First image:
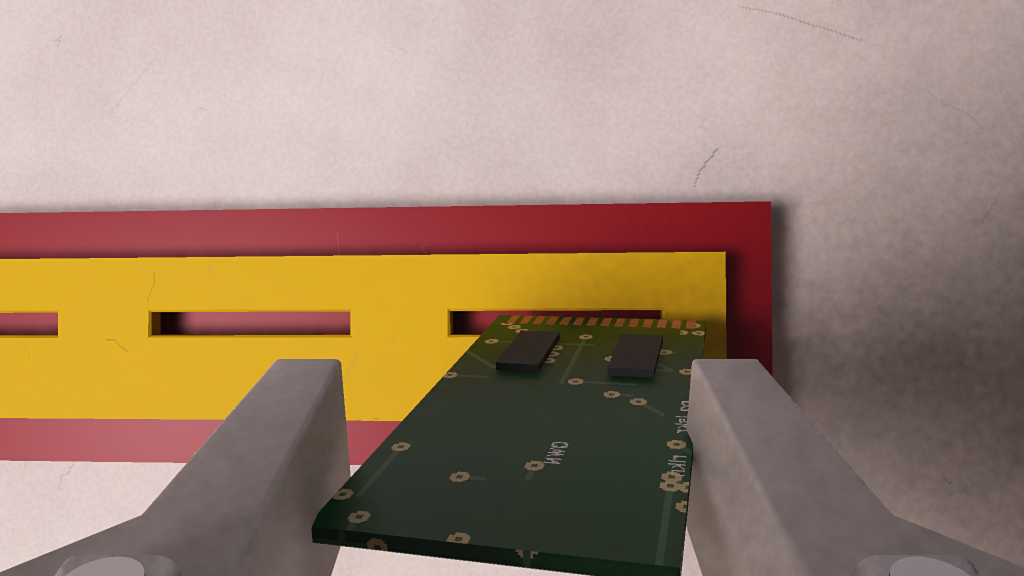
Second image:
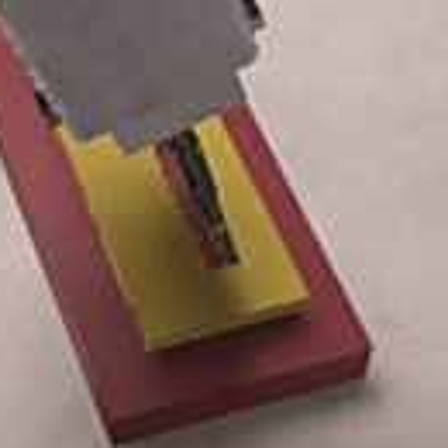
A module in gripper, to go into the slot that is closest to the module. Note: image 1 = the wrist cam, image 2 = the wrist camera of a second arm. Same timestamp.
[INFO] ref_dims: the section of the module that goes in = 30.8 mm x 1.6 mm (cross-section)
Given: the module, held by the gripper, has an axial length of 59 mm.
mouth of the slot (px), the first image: [555, 322]
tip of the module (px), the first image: [599, 322]
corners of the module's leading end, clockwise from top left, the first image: [499, 314], [705, 320], [705, 330], [500, 324]
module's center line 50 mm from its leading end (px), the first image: [509, 498]
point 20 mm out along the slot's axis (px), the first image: [550, 327]
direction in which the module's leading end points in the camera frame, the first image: [0.26, -0.27, 0.93]
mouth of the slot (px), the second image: [184, 187]
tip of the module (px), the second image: [202, 202]
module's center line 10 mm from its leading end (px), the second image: [185, 158]
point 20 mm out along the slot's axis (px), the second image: [193, 102]
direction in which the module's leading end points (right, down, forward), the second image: [0.34, 0.57, 0.75]
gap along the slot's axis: 4.2 mm
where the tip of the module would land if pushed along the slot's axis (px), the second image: [200, 218]
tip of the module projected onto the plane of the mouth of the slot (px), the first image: [598, 321]

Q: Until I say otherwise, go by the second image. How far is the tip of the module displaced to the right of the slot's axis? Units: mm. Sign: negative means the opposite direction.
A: +3.0

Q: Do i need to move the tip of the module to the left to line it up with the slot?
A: yes

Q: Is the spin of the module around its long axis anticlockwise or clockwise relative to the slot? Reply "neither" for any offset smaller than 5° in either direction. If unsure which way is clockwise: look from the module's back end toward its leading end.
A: neither

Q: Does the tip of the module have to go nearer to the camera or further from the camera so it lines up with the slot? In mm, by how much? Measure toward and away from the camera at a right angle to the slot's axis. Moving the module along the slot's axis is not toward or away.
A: further, 6.0 mm

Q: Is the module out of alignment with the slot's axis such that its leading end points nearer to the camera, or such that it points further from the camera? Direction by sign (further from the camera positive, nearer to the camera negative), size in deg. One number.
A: -2.9

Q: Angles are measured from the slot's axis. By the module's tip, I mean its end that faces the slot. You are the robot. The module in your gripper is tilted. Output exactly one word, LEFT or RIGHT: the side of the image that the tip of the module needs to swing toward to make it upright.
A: LEFT
